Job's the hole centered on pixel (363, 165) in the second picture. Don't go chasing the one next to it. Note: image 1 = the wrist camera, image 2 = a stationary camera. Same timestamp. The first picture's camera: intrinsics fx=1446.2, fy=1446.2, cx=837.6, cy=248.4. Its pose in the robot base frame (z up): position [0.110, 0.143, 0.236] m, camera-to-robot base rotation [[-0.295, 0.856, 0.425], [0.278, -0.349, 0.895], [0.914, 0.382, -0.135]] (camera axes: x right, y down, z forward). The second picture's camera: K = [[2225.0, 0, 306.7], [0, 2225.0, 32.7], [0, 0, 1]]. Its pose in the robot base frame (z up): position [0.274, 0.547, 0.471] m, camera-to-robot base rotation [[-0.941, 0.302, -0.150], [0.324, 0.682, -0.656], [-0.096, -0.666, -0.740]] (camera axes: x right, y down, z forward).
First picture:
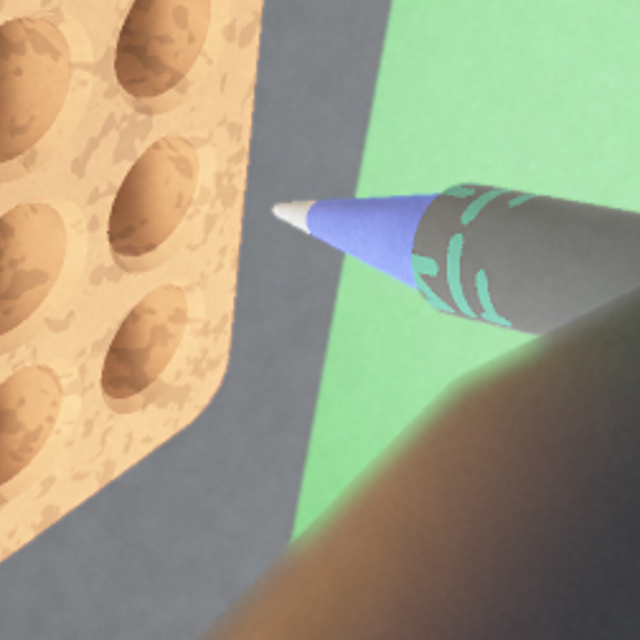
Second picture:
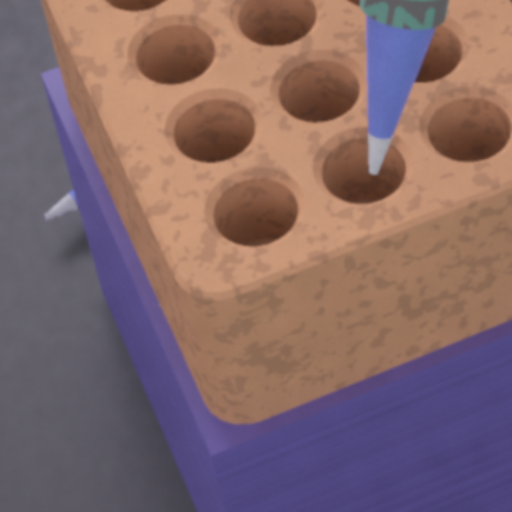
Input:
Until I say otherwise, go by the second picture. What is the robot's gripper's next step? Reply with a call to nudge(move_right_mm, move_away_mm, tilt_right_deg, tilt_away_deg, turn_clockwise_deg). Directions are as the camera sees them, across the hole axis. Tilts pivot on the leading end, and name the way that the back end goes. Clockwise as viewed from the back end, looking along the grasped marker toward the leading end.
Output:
nudge(-1.8, 9.6, -15, -22, 0)
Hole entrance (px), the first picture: (164, 201)
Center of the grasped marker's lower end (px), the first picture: (278, 209)
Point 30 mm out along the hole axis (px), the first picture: (372, 293)
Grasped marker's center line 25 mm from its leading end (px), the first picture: (410, 237)
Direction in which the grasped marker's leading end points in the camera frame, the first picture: [-0.84, -0.15, 0.51]
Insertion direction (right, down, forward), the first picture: [-0.91, -0.38, 0.14]
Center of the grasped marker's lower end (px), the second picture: (373, 172)
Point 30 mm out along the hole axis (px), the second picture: (350, 64)
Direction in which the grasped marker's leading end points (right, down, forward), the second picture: [-0.14, 0.89, 0.43]
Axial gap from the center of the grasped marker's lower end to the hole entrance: 9.7 mm
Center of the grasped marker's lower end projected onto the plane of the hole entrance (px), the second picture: (377, 203)
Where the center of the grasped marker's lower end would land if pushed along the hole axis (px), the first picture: (215, 181)
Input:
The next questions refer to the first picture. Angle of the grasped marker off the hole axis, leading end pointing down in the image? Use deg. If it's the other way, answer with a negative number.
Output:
7
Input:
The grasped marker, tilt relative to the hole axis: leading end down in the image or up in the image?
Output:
Down
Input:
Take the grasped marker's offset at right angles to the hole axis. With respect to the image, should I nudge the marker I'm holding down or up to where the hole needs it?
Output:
down
